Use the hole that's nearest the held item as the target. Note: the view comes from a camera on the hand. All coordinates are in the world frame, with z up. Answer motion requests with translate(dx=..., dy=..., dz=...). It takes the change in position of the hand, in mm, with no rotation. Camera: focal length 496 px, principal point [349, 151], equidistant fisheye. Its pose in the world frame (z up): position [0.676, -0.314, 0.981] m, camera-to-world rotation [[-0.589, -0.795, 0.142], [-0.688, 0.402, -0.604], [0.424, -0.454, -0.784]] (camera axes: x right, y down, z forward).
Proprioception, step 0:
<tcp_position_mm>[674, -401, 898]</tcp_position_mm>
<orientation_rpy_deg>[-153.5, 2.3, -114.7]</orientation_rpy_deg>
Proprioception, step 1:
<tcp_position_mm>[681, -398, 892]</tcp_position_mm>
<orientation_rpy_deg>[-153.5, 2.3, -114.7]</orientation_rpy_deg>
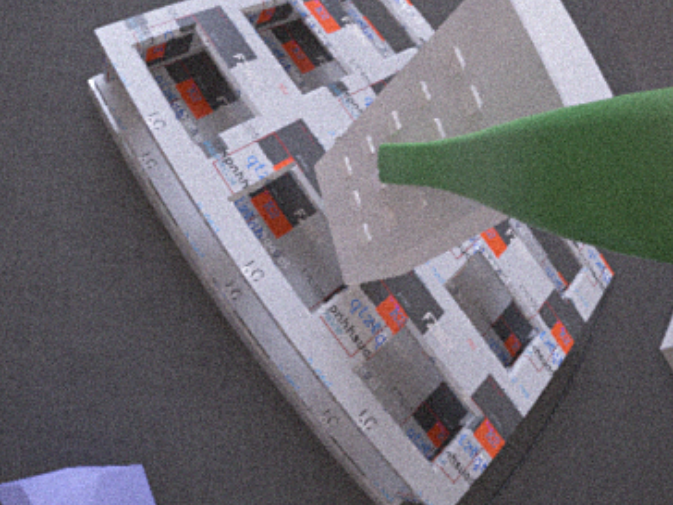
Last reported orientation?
[-153.5, 2.3, -114.7]
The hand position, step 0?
[674, -401, 898]
